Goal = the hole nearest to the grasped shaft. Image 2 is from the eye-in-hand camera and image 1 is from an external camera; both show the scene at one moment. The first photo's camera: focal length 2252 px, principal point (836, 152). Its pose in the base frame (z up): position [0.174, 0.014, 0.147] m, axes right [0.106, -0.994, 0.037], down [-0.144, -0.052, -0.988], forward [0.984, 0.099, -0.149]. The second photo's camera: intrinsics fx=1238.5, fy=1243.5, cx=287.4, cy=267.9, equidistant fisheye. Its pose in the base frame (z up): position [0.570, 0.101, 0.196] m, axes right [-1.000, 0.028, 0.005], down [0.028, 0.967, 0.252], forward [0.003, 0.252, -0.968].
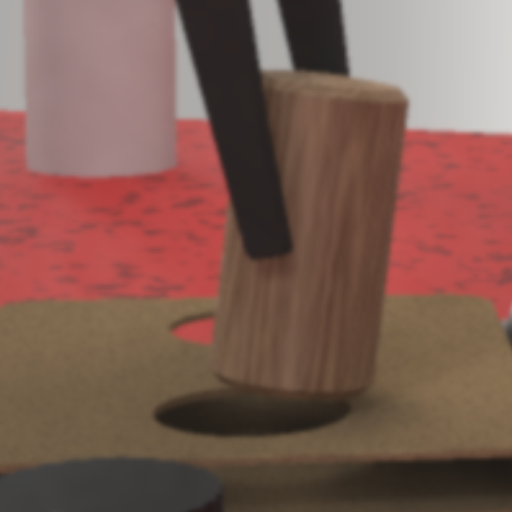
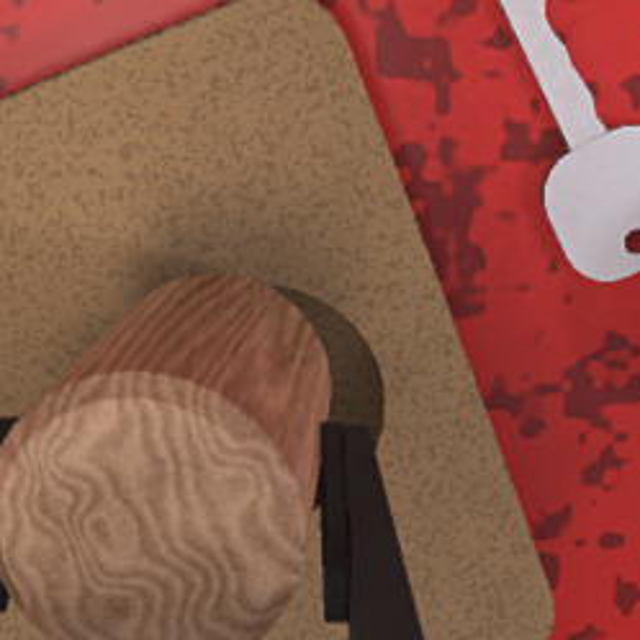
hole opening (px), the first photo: (252, 410)
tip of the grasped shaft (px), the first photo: (291, 383)
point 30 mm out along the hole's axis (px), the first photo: (252, 254)
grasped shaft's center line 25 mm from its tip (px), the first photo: (306, 253)
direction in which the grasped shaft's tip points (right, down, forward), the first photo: [-0.14, 0.99, 0.08]
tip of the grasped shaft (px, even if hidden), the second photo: (218, 382)
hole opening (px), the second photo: (257, 408)
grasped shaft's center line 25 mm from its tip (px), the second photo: (191, 434)
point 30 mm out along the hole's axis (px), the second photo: (253, 498)
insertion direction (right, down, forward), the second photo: [0.00, -0.25, 0.97]
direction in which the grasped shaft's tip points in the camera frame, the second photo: [0.08, -0.16, 0.98]
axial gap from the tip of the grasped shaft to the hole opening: 4.4 mm
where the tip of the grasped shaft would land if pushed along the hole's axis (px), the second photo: (220, 371)
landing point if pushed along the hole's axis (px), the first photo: (291, 405)
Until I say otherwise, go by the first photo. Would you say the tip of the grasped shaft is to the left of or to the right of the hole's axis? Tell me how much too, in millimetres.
7.1 mm right
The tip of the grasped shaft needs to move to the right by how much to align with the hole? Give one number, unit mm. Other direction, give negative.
-7.1
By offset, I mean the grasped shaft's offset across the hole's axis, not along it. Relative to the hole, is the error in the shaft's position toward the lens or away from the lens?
Away from the lens
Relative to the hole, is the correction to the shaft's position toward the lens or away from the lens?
Toward the lens
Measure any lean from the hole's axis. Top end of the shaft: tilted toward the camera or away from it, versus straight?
Away
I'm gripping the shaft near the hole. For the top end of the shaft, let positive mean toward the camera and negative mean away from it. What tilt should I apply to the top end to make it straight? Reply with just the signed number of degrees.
2
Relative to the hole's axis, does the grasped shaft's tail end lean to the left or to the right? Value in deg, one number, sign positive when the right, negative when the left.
+7
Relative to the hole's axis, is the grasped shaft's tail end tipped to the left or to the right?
right
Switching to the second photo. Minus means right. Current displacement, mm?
5.8 mm
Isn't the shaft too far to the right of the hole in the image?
No
